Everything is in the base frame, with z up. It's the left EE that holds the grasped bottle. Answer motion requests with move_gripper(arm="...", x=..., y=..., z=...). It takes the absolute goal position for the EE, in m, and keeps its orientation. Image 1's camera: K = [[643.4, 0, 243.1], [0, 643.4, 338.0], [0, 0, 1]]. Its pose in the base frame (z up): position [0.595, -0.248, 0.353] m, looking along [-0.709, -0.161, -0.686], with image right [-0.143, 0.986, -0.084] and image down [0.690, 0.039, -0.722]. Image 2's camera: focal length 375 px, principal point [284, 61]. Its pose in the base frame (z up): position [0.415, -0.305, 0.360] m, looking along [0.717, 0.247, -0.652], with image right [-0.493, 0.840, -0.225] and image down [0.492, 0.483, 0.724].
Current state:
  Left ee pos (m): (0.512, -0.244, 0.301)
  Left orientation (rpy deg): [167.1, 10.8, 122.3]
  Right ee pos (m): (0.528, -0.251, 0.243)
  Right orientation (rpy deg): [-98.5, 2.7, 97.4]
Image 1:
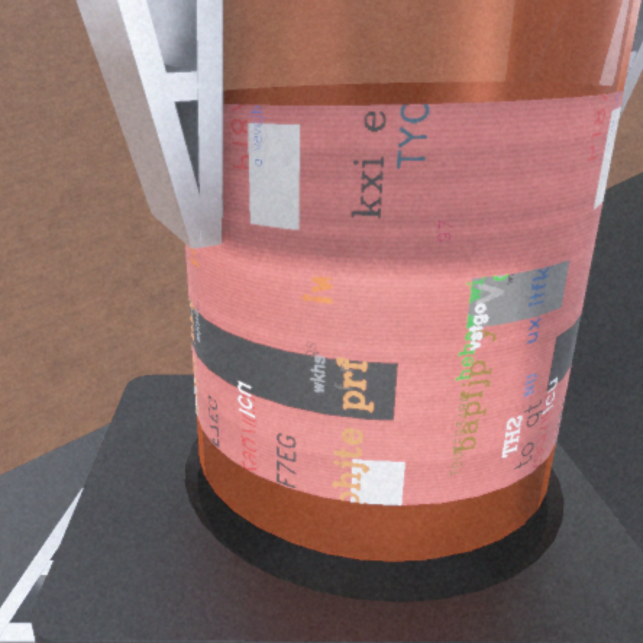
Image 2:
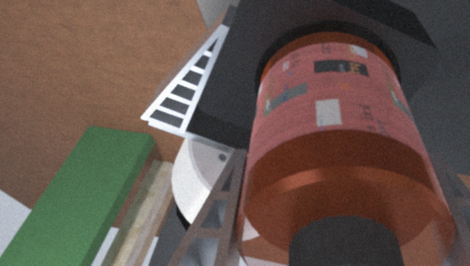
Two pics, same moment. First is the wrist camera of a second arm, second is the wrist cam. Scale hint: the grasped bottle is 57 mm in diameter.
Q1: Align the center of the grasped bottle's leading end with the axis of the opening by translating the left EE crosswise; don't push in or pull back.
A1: move_gripper(arm="left", x=0.512, y=-0.244, z=0.301)
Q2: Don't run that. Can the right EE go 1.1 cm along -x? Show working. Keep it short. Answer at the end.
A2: Now at (0.528, -0.251, 0.243)
Move by (-0.011, 0.000, 0.000)
x: 0.528 - 0.011 = 0.517
y: -0.251 + 0.000 = -0.251
z: 0.243 + 0.000 = 0.243
Answer: move_gripper(arm="right", x=0.517, y=-0.251, z=0.243)
